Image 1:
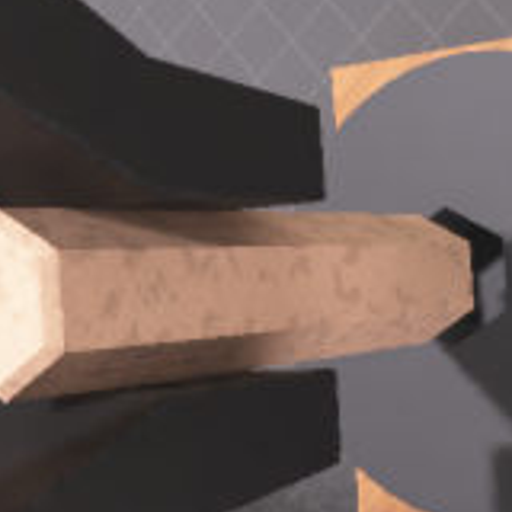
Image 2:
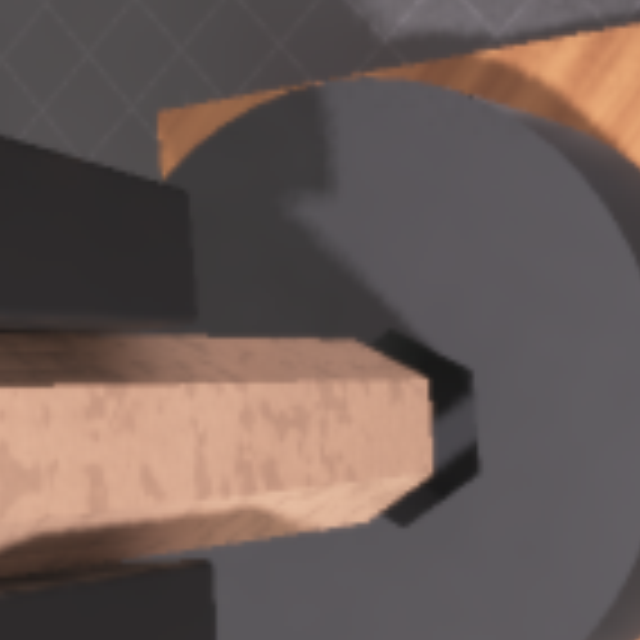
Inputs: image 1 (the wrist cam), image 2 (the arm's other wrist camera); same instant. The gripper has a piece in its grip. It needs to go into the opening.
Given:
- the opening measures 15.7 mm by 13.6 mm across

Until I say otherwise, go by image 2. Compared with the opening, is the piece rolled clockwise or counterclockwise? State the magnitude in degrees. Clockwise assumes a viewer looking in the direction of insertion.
0°
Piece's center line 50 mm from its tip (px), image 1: [119, 298]
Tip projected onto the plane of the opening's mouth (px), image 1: [449, 276]
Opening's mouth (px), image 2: [397, 428]
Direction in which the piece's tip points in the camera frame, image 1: [0.67, 0.01, 0.74]
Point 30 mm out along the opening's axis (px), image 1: [302, 286]
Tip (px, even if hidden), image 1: [425, 278]
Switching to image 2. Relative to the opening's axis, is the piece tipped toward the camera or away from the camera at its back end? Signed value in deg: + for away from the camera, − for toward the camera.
0
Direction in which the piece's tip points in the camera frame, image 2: [0.67, 0.01, 0.74]
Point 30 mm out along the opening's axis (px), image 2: [194, 442]
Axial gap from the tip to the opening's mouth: 6 mm
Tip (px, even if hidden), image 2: [365, 430]
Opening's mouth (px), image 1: [449, 276]
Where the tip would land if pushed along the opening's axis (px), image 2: [397, 428]
